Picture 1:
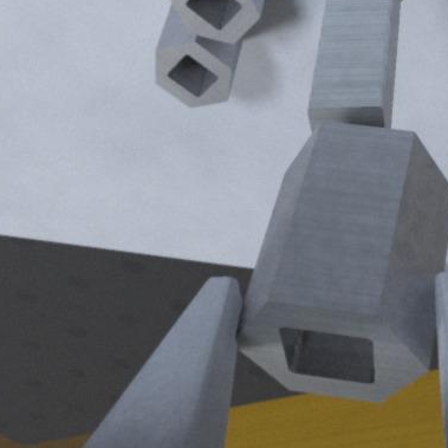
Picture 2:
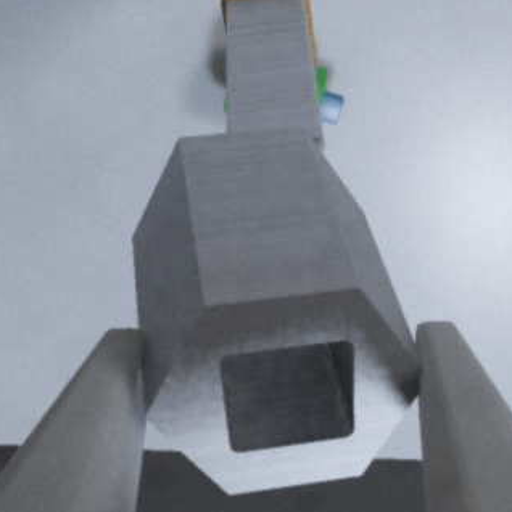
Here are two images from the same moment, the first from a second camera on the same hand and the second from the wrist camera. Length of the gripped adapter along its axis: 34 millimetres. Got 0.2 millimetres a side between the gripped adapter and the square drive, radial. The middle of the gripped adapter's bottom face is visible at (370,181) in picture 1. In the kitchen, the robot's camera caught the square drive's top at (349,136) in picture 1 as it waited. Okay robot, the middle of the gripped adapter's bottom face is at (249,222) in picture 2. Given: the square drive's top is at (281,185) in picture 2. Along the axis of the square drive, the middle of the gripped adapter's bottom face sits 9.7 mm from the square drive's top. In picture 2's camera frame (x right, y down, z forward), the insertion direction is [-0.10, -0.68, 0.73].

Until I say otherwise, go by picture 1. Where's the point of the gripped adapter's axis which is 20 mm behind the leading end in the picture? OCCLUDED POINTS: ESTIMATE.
(347,278)
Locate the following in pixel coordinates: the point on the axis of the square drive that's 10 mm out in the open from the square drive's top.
(344,179)
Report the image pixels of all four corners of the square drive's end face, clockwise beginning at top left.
(306,108), (382,106), (389,162), (318,164)
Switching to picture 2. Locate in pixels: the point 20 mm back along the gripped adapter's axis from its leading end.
(271,317)
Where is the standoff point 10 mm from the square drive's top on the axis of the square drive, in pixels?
(284,227)
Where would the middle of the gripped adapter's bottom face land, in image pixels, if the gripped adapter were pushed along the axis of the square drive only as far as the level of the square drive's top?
(248,182)
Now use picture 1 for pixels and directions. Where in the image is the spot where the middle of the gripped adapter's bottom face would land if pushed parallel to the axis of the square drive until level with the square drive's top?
(374,140)
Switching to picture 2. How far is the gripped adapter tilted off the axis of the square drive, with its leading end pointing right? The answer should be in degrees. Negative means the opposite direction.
-6
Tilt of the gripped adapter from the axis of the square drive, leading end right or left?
Left
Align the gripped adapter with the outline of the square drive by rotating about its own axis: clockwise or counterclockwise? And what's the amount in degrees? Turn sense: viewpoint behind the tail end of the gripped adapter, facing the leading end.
5 degrees counterclockwise
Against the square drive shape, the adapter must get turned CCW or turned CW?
CCW
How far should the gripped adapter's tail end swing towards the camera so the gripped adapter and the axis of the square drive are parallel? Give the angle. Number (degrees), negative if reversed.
-1
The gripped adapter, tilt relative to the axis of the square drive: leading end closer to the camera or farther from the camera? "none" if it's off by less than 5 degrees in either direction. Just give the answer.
none
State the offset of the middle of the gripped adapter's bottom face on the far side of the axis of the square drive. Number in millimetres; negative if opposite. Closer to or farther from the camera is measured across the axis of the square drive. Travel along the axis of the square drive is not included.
-1
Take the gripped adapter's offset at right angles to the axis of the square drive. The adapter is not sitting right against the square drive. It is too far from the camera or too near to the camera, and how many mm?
Too near to the camera, by 1 mm.
